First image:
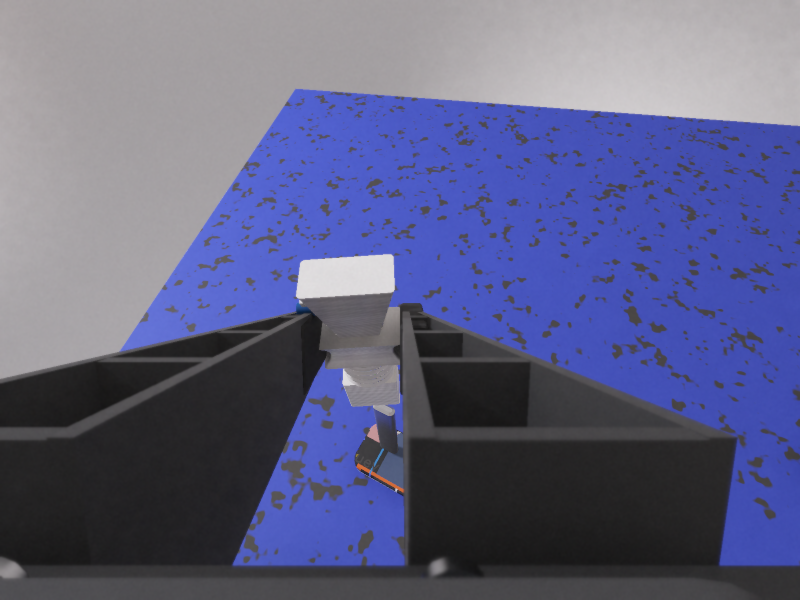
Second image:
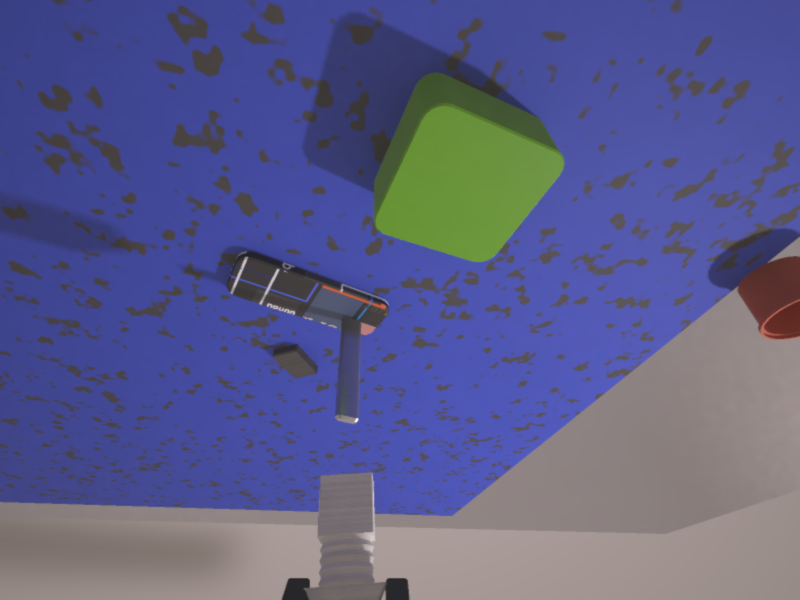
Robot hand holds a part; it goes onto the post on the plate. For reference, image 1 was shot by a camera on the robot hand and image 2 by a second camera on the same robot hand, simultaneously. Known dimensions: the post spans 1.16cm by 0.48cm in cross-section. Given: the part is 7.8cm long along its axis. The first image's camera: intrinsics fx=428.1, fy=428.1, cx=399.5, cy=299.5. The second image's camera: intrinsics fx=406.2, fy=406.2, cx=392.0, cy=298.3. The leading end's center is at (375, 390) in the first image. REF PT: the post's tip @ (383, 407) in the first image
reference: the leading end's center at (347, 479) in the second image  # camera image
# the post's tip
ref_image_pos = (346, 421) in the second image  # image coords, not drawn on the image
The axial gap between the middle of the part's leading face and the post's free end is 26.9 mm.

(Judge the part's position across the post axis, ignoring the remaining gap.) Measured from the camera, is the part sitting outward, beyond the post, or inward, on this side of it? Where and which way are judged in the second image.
Inward
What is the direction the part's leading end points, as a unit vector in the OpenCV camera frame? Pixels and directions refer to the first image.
[0.06, 0.58, 0.81]
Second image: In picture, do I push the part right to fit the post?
No
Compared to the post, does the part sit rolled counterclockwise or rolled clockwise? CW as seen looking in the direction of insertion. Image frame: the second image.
counterclockwise
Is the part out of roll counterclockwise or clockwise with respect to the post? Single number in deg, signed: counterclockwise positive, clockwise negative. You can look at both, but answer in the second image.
+30
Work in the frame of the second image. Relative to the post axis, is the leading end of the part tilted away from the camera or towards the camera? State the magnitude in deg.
1° away
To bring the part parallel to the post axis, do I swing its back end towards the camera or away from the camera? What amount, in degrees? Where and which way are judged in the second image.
1° away
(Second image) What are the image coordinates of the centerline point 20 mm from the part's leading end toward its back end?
(347, 534)
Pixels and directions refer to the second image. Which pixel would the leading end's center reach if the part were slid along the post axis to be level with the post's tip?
(350, 417)
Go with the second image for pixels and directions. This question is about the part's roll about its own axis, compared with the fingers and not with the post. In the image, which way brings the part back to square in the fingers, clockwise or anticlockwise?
clockwise
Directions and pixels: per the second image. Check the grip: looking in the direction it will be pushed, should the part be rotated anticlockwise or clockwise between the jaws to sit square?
It should be rotated clockwise between the jaws.
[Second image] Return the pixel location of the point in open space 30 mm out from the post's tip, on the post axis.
(343, 490)
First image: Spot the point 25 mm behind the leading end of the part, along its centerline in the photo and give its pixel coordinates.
(368, 363)
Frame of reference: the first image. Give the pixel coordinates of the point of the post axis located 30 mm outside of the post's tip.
(379, 378)
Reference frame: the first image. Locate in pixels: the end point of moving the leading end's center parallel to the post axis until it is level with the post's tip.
(379, 414)
